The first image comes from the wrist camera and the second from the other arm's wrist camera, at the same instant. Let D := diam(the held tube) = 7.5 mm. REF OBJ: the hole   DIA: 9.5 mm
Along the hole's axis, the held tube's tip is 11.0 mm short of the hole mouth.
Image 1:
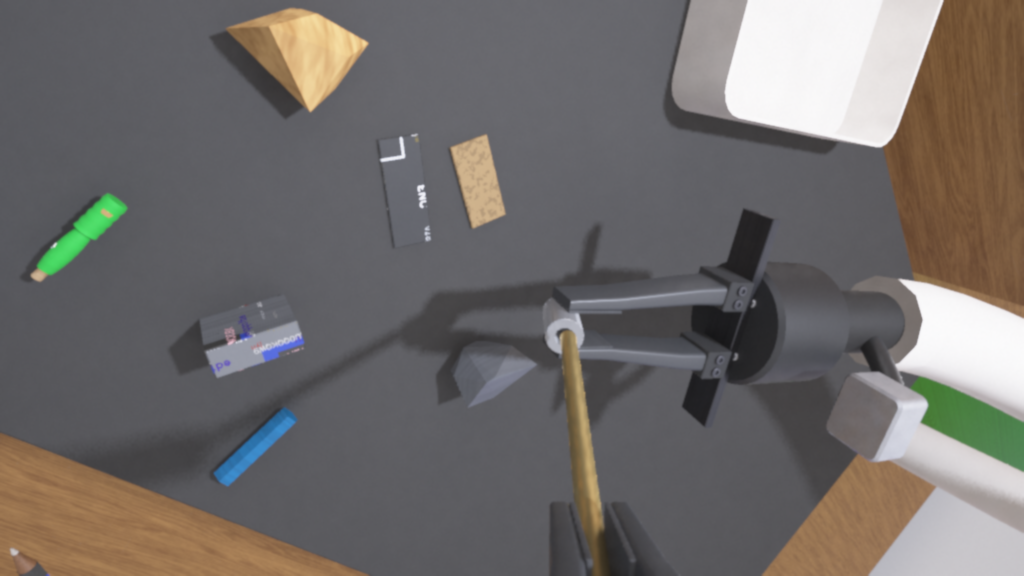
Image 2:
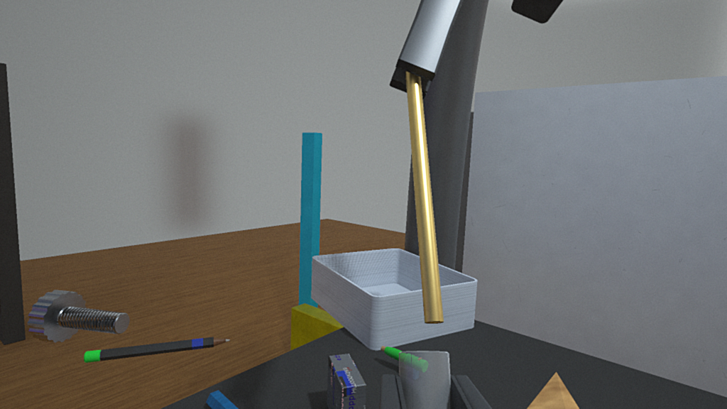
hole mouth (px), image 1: (564, 336)
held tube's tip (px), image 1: (568, 337)
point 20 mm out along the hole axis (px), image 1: (567, 355)
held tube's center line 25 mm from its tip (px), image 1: (571, 363)
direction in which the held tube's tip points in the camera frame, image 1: [0.03, -0.36, 0.93]
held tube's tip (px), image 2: (434, 322)
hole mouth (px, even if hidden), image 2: (423, 352)
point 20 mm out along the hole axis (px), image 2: (421, 298)
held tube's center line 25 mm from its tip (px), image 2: (428, 260)
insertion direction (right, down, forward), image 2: [-0.01, 0.92, -0.39]
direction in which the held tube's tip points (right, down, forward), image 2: [0.02, 0.91, -0.41]
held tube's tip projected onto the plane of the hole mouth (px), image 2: (435, 352)
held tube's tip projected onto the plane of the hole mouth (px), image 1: (566, 328)
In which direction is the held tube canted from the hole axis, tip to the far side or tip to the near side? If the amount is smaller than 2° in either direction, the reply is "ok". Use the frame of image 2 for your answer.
ok
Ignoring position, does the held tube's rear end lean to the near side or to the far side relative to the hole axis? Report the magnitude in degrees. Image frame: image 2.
1° to the far side
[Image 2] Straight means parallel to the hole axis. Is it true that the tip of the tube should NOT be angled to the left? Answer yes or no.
no
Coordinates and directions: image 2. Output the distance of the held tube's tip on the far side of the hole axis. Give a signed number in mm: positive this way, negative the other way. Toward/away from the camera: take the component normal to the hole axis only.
+0.8
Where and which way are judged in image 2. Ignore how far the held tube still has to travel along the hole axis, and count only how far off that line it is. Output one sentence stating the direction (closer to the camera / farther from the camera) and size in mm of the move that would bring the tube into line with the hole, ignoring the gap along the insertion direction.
Move it 0.8 mm closer to the camera.
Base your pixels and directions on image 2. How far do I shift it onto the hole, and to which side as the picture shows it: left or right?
4.6 mm to the left
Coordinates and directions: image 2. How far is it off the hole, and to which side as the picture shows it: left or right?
4.6 mm to the right
